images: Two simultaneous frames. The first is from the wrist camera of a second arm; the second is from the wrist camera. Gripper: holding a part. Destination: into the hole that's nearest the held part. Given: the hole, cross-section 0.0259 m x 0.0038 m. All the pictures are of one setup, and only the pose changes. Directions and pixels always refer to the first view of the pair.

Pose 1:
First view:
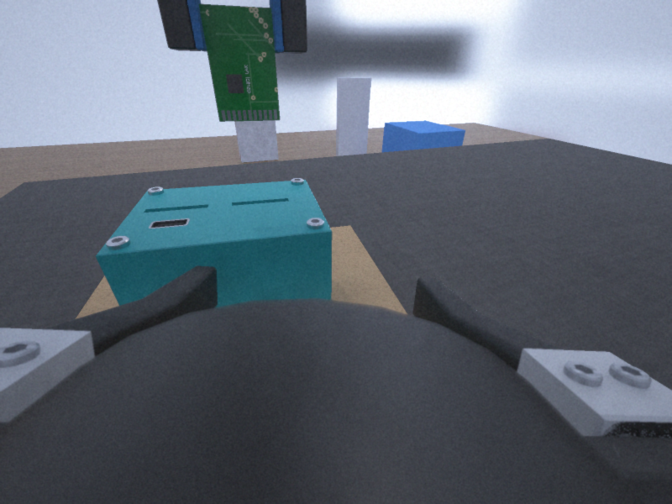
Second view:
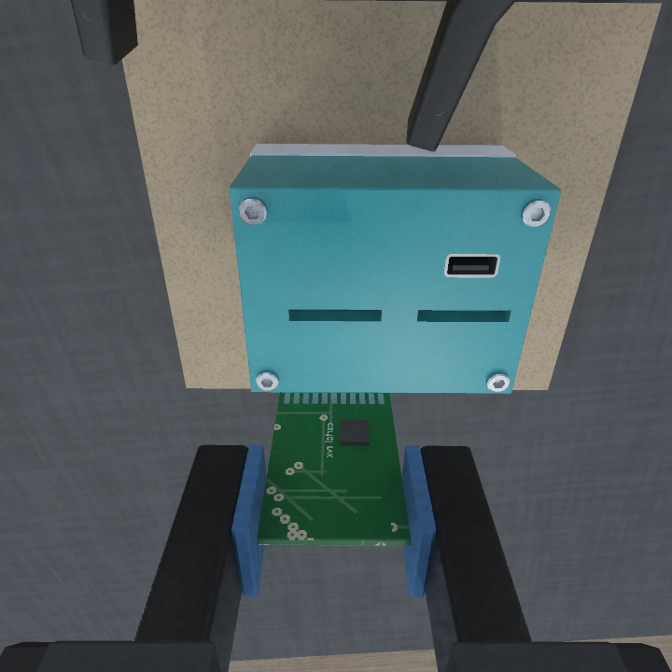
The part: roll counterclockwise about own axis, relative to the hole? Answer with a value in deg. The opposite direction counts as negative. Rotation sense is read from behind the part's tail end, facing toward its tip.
0
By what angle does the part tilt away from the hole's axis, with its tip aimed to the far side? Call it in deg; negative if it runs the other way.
0
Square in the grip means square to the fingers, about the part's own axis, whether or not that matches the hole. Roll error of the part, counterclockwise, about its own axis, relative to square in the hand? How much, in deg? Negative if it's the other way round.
0
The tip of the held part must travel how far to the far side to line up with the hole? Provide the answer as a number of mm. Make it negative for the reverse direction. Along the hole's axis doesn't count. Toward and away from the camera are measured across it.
0
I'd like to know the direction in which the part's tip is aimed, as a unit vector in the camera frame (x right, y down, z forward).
[-0.01, 0.85, 0.53]
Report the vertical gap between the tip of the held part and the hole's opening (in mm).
35 mm

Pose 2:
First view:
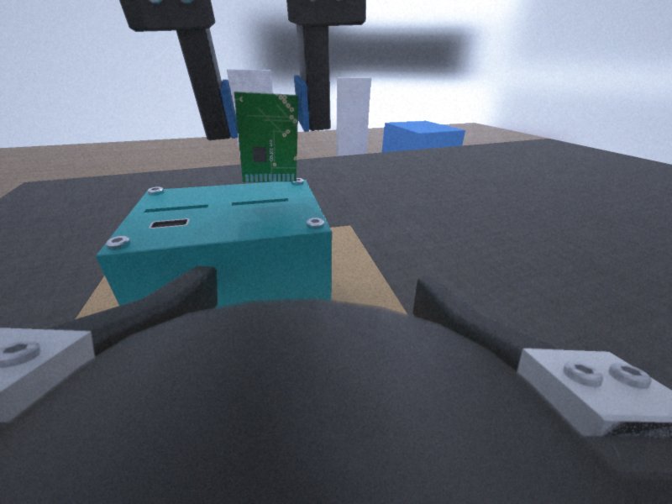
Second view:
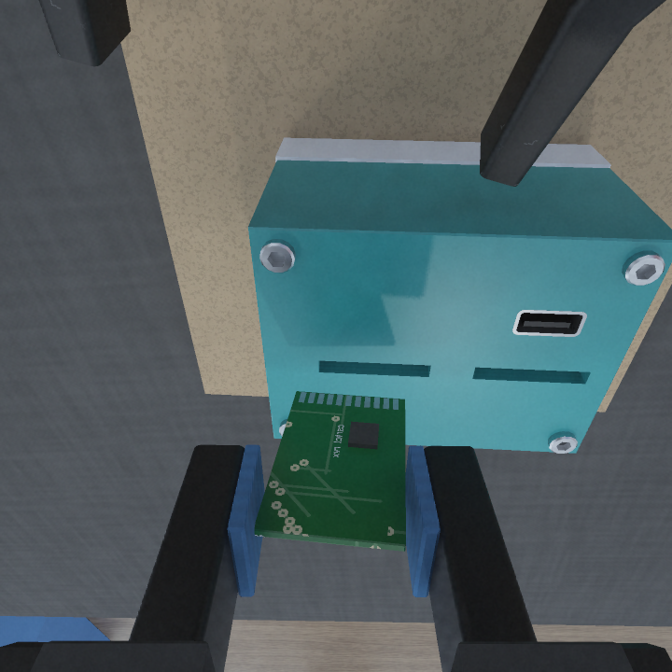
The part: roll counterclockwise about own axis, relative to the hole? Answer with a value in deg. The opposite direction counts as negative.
+1
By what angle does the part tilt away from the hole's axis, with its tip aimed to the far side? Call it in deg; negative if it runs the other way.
+9
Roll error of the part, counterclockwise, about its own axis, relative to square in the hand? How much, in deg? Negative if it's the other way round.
0
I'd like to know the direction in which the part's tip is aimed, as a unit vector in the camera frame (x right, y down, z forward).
[-0.11, 0.77, 0.63]
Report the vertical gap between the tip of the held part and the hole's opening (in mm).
9 mm

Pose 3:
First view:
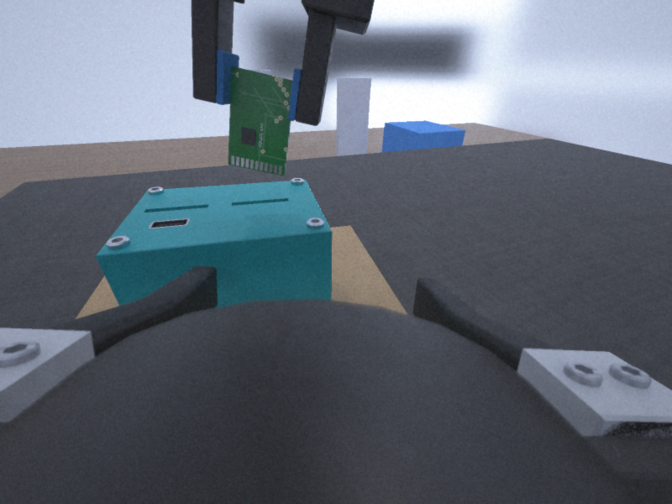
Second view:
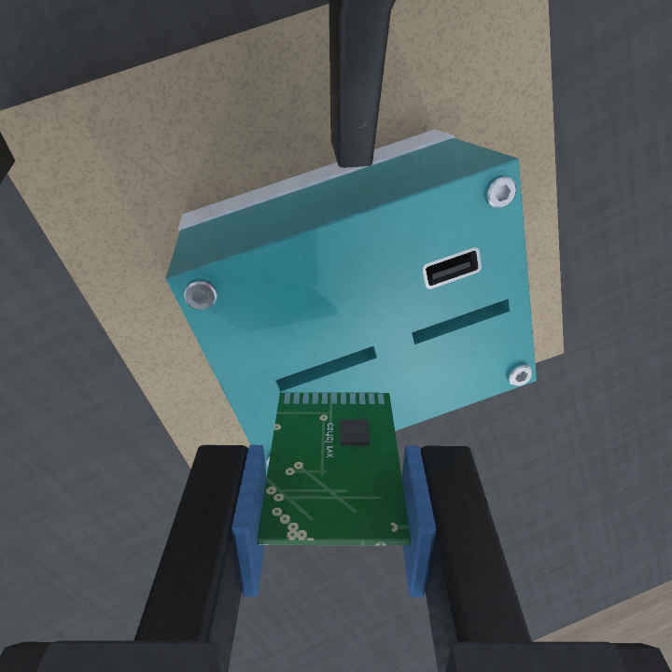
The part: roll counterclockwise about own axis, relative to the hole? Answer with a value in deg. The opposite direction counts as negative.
-16
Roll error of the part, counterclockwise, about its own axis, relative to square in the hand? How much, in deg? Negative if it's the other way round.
0
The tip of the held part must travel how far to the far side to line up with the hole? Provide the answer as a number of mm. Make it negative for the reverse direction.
+4
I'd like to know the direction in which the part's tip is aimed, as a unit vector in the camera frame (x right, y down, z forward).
[-0.20, 0.86, 0.47]
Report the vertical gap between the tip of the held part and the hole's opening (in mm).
16 mm

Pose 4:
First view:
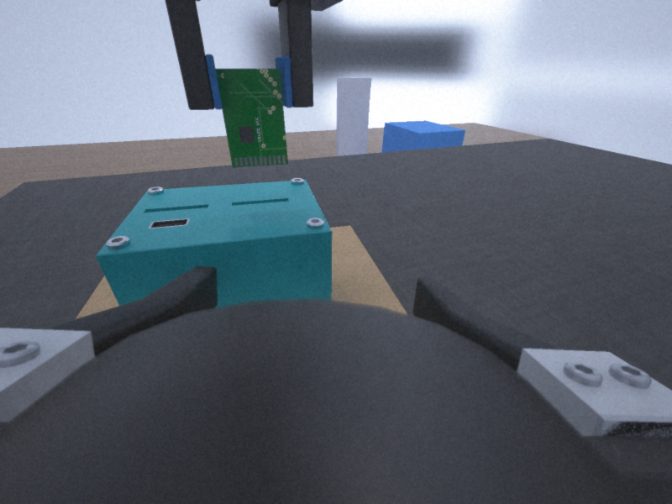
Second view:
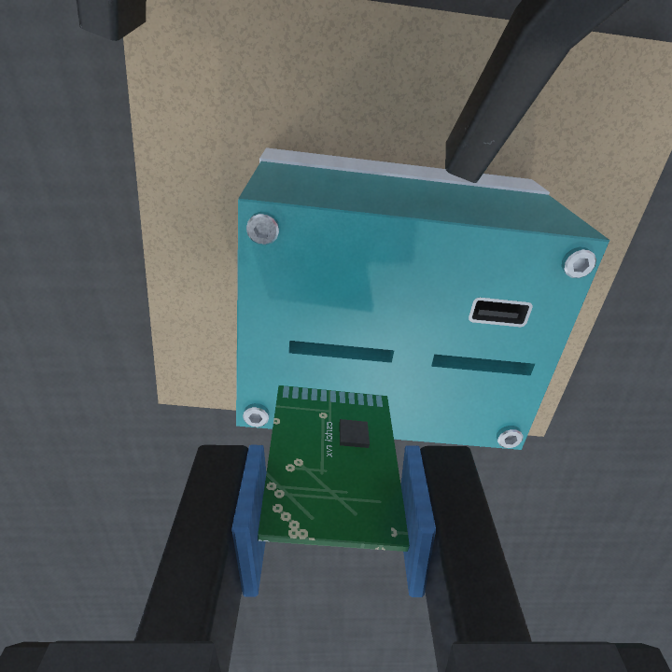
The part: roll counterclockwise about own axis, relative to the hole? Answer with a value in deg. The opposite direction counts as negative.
-1
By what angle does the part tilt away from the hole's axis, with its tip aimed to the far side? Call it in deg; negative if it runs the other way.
-2
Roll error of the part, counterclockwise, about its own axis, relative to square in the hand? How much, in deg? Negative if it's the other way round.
-7
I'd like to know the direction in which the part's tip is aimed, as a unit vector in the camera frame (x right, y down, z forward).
[0.01, 0.86, 0.50]
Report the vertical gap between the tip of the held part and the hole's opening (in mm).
17 mm
